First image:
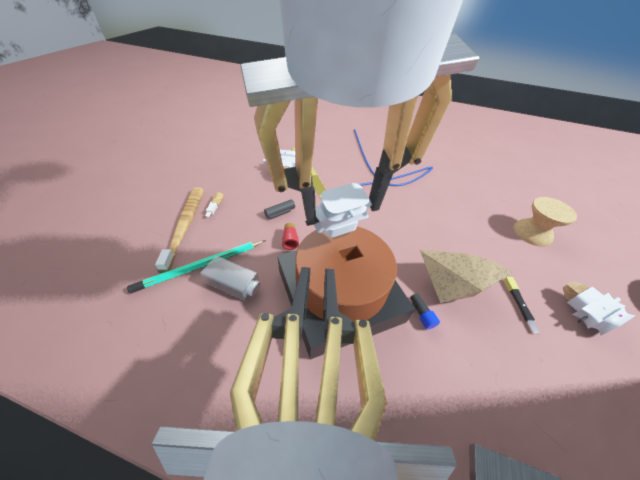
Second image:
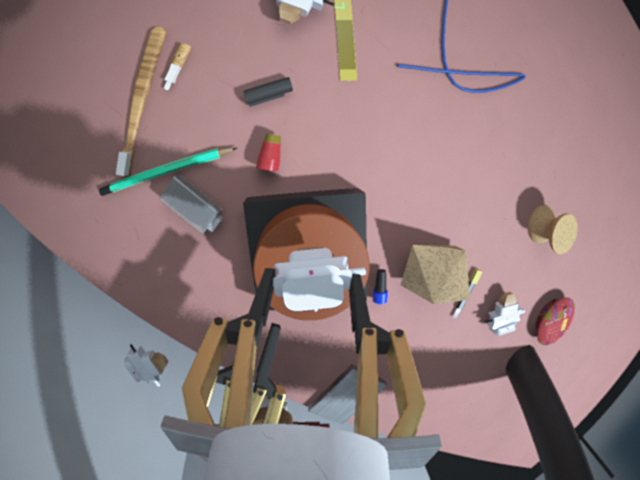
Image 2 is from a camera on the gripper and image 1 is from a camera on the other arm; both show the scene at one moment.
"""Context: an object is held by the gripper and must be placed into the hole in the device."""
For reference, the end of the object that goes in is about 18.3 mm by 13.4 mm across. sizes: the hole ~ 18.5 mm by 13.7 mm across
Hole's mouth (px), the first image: (350, 253)
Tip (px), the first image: (337, 235)
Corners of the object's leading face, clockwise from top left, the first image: (330, 233), (340, 230), (343, 236), (334, 239)
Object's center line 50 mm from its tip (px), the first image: (344, 198)
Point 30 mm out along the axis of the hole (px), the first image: (355, 230)
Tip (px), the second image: (310, 250)
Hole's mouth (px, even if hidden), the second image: (320, 264)
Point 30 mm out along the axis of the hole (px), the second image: (325, 281)
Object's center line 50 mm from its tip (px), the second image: (313, 292)
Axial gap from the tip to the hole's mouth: 11 mm
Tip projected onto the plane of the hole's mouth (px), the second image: (309, 246)
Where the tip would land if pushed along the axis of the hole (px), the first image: (336, 242)

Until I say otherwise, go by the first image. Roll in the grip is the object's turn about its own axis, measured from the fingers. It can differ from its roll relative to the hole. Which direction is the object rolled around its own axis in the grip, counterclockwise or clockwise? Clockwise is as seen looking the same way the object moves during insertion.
Counterclockwise

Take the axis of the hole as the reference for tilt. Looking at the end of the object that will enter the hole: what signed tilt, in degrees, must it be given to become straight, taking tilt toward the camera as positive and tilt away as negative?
8.8°

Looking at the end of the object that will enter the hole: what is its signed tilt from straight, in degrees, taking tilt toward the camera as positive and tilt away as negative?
-8.8°

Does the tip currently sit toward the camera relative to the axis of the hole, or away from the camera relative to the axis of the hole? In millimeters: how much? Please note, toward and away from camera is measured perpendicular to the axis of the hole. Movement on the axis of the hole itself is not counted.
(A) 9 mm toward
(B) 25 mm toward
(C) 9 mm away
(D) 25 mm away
C

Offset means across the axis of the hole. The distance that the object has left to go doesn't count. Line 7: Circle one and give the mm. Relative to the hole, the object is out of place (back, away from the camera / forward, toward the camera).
Back, away from the camera, 9 mm

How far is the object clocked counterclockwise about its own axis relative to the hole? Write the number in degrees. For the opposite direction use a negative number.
2.1

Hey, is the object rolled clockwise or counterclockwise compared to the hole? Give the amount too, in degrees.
Counterclockwise, 2.1°

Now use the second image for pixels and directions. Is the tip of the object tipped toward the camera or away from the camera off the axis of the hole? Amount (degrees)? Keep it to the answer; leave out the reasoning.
Toward, 8.1°

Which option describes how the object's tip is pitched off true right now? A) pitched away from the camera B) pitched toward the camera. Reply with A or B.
B
